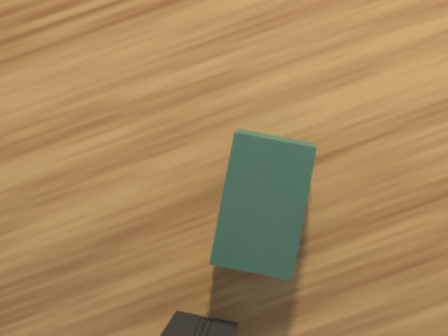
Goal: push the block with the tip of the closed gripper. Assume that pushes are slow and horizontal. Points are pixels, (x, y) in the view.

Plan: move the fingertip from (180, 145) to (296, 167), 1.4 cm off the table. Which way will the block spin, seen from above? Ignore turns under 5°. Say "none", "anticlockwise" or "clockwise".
clockwise
